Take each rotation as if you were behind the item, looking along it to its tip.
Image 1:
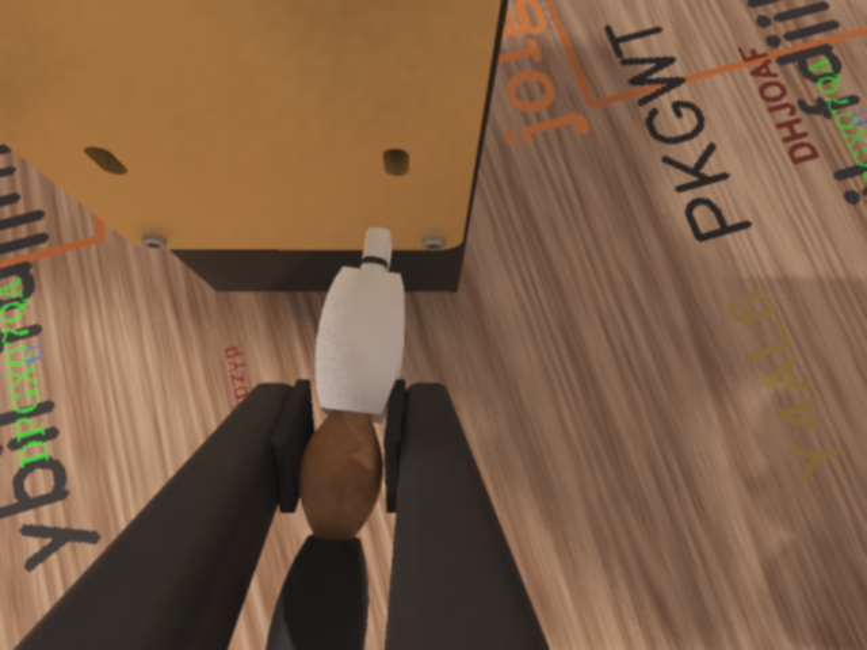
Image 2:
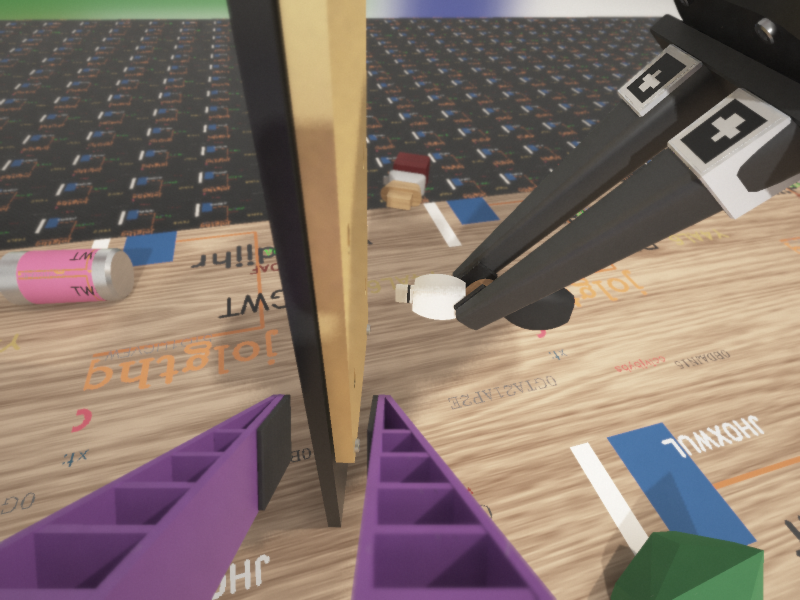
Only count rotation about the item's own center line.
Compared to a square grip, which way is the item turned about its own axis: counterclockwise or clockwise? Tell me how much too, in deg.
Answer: Clockwise, 3°
